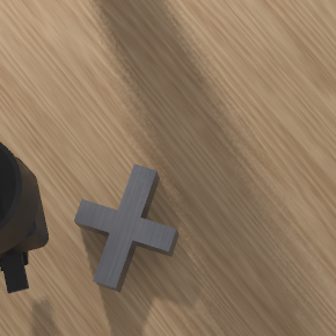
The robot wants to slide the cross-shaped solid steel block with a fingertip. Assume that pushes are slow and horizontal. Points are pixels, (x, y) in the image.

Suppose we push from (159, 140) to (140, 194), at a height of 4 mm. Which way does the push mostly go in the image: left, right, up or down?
down

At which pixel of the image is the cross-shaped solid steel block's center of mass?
(127, 228)

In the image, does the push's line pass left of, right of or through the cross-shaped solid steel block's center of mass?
Through it

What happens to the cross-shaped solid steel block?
It slides along with almost no turn.
